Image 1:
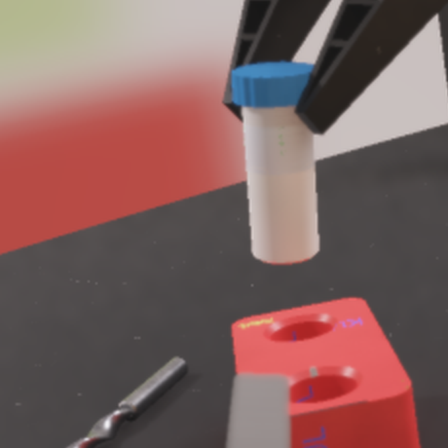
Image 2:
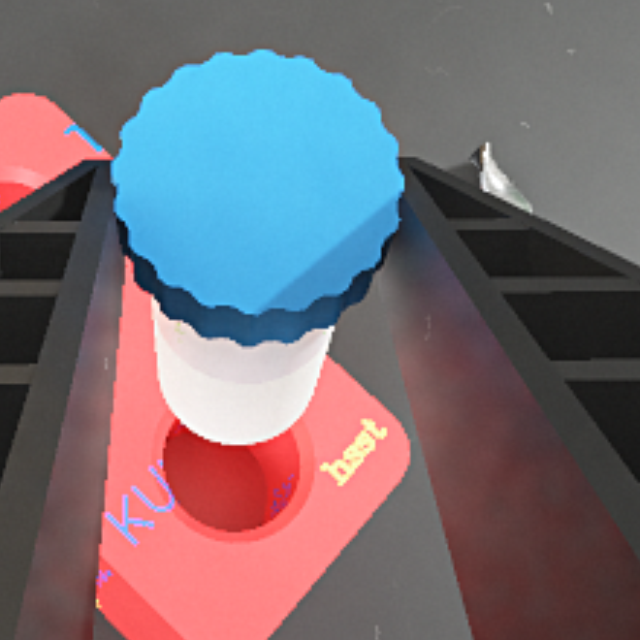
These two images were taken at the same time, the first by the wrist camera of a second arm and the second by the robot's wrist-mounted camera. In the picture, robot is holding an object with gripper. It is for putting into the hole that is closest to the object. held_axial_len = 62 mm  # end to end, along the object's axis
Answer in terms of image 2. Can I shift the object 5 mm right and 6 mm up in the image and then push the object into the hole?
No. That move goes the wrong way. Tilt the object's top 8.9 deg right, pivoting on its leading end. Shift the object 5 mm right and 6 mm down in the image. Then push it straight in.
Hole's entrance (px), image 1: (300, 327)
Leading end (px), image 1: (285, 253)
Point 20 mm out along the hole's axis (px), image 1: (291, 273)
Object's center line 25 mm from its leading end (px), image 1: (281, 181)
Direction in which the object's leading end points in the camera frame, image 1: [0.05, 0.93, 0.36]
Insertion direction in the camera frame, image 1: [0.17, 0.95, 0.26]
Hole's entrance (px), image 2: (234, 457)
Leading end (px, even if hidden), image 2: (237, 368)
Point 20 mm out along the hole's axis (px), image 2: (259, 427)
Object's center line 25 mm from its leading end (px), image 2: (243, 307)
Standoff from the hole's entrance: 30 mm
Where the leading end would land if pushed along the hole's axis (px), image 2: (203, 420)
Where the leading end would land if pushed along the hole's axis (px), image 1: (300, 335)

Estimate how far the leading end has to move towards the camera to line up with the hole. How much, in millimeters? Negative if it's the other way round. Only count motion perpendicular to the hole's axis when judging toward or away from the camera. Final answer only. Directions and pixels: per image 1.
-8
